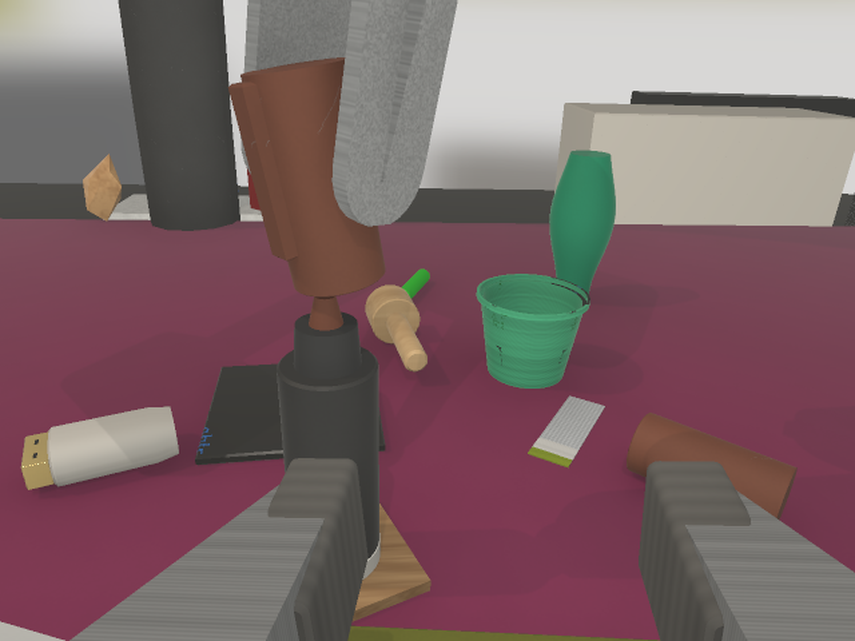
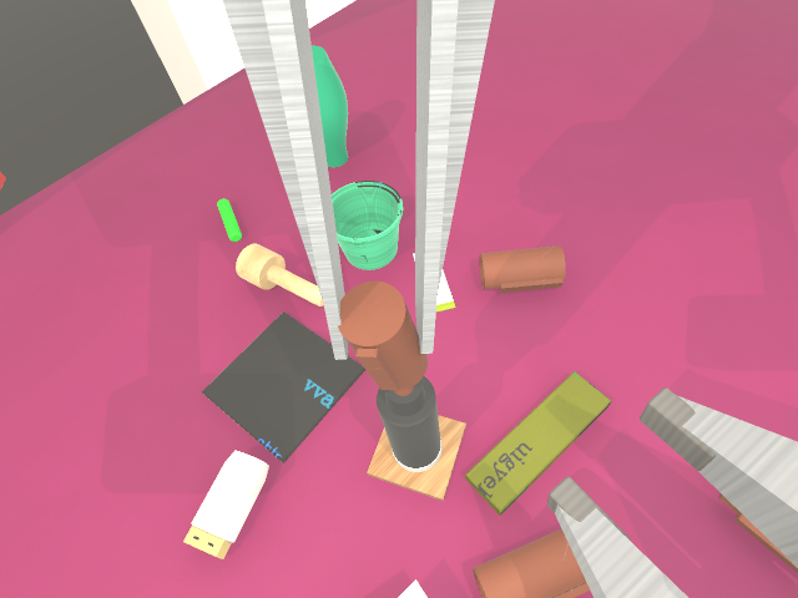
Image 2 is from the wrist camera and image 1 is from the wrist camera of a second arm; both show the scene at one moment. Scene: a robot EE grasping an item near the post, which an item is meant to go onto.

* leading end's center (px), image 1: [340, 277]
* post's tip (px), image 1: [325, 295]
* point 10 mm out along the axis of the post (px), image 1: [322, 246]
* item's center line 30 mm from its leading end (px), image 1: [306, 122]
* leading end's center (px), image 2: [399, 363]
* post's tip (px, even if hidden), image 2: [401, 378]
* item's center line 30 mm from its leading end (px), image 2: [378, 326]
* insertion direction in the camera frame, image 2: [0.10, 0.57, 0.82]
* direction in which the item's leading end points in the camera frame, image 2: [0.19, 0.44, 0.88]
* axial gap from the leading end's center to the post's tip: 0.3 cm
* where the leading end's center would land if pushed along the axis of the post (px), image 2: [400, 366]
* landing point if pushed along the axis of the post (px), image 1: [340, 289]

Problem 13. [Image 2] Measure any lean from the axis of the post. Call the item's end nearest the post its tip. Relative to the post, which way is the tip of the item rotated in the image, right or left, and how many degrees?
Right, 7 degrees

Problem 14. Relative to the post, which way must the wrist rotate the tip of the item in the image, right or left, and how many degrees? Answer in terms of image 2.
Left, 7 degrees

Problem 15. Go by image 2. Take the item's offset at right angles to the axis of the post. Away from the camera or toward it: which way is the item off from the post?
away

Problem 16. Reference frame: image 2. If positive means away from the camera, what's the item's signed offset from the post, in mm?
+4 mm

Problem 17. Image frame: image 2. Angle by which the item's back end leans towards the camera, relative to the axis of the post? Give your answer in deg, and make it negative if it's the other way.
7

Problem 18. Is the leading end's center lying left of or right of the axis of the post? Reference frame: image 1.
right
